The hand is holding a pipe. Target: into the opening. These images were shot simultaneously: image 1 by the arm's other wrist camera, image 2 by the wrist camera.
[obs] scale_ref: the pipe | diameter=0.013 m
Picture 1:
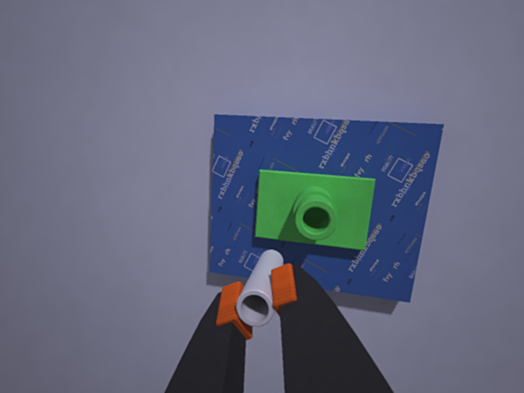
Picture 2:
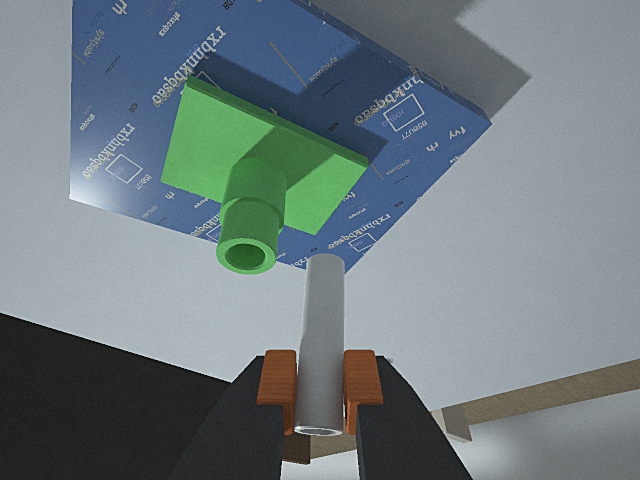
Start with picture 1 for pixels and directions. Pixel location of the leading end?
(271, 261)

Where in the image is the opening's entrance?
(315, 220)

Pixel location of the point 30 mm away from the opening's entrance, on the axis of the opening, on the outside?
(318, 238)

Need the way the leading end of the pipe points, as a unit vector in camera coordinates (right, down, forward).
[0.15, -0.05, 0.99]

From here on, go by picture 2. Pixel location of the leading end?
(325, 264)

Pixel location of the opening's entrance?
(246, 257)

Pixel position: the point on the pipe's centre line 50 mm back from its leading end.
(318, 428)

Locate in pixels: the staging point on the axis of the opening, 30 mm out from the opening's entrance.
(235, 329)

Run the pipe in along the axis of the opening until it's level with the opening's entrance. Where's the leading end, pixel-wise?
(324, 239)

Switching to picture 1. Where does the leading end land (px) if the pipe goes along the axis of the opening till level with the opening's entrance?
(274, 253)

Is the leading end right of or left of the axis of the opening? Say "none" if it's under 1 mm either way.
left

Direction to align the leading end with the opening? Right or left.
right

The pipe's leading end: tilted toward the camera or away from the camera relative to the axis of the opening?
away

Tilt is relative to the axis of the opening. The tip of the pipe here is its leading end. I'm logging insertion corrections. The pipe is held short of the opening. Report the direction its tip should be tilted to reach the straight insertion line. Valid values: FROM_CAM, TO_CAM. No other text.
TO_CAM

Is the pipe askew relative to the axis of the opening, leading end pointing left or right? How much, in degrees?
left, 1 deg

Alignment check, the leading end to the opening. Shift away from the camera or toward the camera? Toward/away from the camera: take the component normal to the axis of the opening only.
toward

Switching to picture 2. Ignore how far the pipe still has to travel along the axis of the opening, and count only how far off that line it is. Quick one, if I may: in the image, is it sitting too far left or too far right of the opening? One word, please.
right

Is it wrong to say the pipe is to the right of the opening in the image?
No
